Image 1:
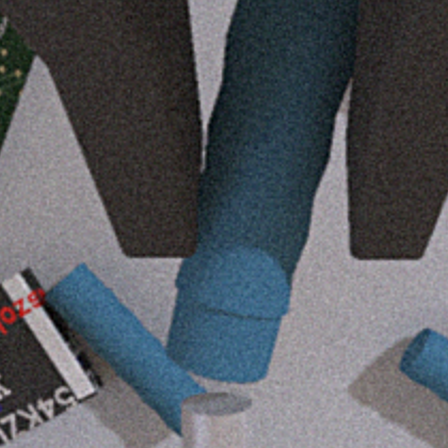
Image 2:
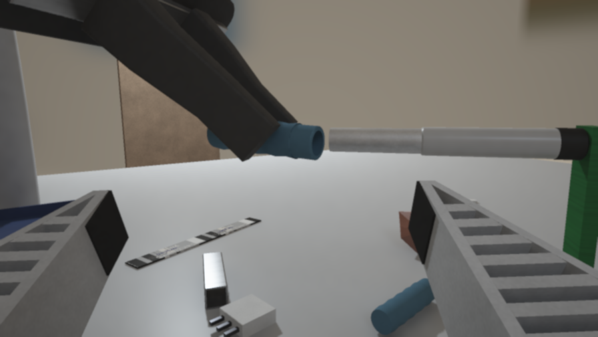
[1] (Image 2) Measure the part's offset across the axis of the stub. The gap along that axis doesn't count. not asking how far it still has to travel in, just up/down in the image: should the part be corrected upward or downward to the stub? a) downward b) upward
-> b

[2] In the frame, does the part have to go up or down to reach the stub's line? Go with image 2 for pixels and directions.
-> It has to go up in the frame.

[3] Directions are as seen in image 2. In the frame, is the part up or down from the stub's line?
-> It's down from the line in the frame.

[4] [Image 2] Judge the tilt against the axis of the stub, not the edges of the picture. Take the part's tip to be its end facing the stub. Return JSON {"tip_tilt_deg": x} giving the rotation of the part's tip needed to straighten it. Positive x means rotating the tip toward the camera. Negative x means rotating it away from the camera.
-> {"tip_tilt_deg": -14}

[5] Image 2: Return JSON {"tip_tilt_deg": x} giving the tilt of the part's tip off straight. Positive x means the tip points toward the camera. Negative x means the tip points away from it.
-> {"tip_tilt_deg": 14}

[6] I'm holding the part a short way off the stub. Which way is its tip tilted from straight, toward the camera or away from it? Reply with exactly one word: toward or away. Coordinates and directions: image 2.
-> toward

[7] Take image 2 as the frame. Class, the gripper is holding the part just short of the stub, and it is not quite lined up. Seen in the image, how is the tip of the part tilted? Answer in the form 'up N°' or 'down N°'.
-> down 4°
